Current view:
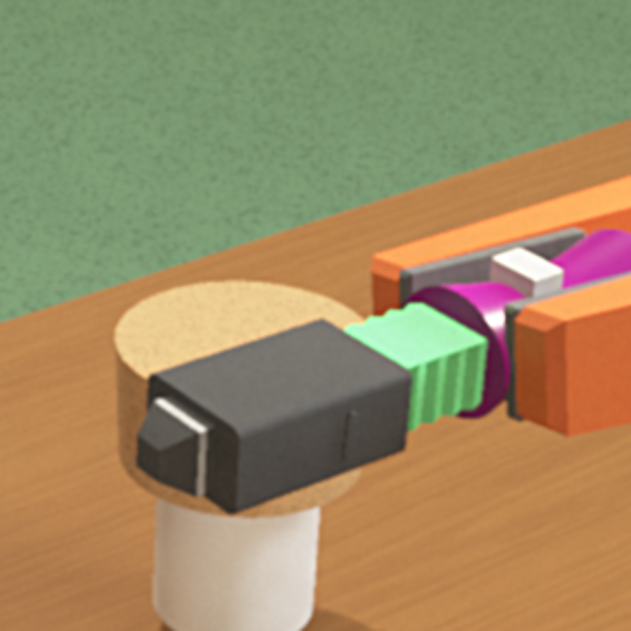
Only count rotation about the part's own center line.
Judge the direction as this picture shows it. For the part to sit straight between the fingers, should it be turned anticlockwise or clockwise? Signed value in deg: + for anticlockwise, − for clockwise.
+12
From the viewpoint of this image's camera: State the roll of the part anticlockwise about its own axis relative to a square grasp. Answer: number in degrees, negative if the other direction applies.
-12
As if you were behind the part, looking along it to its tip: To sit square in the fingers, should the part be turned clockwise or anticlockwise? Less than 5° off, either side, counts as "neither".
Clockwise
